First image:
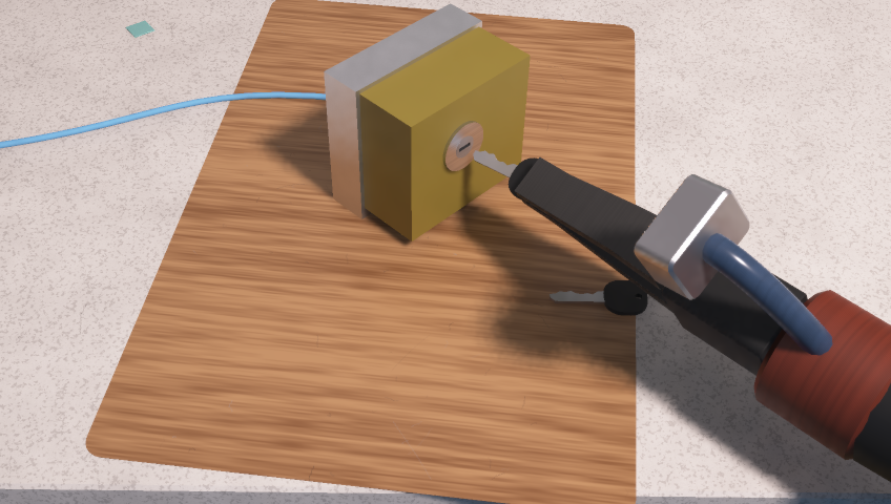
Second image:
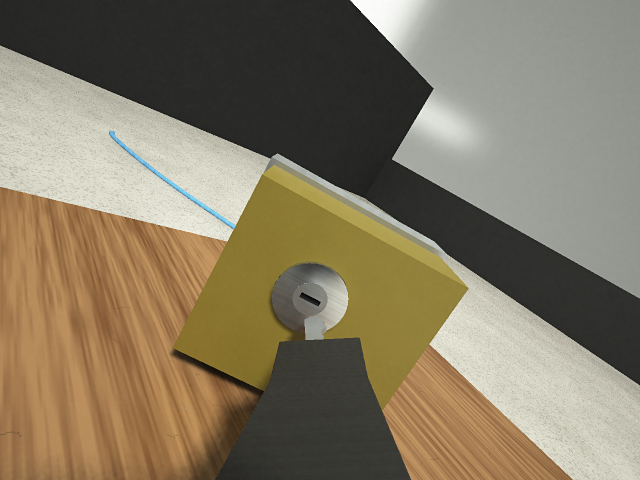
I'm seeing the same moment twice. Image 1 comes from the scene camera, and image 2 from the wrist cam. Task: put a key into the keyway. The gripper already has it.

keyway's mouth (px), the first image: [464, 147]
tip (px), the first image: [475, 152]
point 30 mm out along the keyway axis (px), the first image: [503, 171]
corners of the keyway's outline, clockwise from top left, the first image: [459, 148], [470, 141], [470, 145], [459, 152]
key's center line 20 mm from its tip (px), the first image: [500, 165]
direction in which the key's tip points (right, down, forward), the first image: [-0.71, -0.40, 0.58]
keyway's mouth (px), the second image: [310, 299]
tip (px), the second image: [314, 318]
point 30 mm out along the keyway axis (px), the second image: [307, 335]
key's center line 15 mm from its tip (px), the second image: [316, 332]
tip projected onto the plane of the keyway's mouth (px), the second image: [314, 314]
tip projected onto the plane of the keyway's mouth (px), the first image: [470, 149]
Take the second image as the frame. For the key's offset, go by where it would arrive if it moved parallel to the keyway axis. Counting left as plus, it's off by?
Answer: -2.2 mm
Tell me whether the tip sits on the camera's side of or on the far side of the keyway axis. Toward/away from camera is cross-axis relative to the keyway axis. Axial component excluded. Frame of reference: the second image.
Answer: far side
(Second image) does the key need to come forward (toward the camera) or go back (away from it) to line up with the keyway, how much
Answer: forward, 6.6 mm
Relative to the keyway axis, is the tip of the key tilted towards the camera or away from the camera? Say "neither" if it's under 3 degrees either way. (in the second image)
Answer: away
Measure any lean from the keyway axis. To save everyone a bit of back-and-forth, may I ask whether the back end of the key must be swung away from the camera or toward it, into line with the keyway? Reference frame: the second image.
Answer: Away
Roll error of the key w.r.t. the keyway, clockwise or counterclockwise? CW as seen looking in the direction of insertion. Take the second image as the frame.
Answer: counterclockwise
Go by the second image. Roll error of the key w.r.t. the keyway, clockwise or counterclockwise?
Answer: counterclockwise
